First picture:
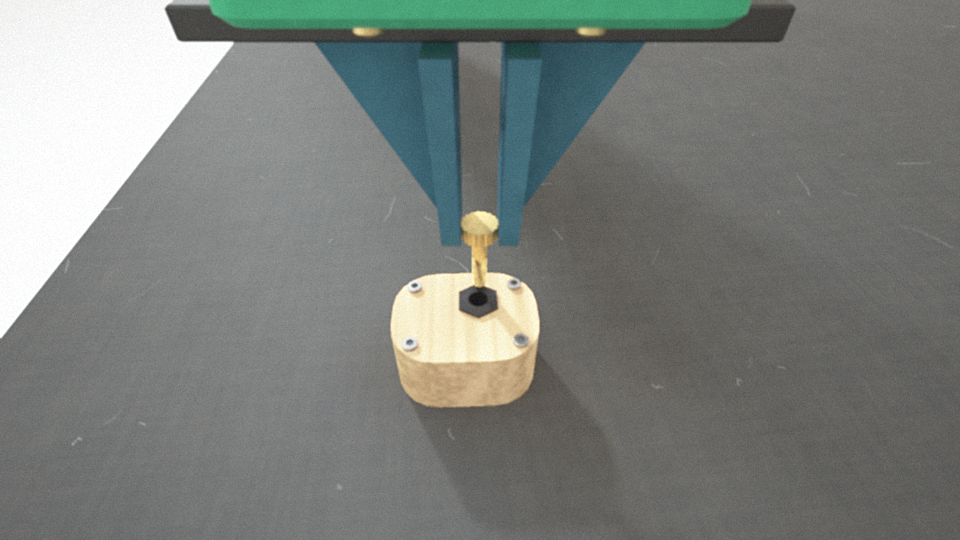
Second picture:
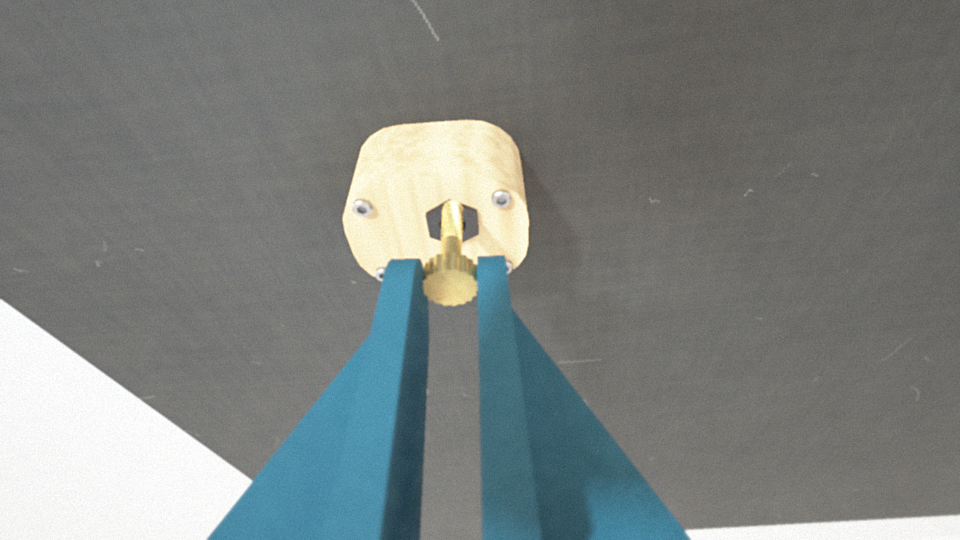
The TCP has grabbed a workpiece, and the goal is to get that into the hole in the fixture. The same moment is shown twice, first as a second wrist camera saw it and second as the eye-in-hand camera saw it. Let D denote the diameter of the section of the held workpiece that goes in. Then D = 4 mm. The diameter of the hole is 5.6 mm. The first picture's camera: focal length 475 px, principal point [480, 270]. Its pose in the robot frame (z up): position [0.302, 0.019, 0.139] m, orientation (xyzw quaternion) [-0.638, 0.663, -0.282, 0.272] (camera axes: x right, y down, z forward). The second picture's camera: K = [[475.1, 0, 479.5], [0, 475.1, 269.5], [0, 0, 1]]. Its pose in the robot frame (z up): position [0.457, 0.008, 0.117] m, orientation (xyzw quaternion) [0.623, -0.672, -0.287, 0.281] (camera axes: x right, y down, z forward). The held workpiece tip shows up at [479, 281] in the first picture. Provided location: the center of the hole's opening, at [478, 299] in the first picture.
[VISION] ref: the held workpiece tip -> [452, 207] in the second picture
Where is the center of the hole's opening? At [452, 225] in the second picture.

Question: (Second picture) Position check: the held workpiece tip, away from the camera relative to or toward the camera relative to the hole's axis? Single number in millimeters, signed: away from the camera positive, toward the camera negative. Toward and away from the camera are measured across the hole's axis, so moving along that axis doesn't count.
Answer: -6
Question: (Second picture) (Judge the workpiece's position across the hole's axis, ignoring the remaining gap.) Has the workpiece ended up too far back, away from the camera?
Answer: No
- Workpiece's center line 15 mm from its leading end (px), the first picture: [479, 241]
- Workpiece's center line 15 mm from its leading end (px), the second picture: [451, 262]
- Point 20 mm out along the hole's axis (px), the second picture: [450, 299]
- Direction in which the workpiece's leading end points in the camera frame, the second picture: [-0.02, -0.74, 0.68]
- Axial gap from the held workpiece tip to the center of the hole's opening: 1 mm
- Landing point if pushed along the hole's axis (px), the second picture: [452, 204]
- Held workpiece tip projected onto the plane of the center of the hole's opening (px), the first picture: [479, 284]
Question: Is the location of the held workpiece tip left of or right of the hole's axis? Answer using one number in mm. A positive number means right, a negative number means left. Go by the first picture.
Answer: 0
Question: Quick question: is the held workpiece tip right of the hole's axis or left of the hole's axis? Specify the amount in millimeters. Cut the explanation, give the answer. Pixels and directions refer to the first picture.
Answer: 0 mm
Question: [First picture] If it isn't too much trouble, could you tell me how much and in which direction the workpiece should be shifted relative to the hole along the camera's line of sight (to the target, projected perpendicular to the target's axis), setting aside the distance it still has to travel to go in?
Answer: 6 mm toward the camera
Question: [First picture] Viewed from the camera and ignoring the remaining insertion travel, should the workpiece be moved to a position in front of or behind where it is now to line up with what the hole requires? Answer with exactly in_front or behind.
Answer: in_front
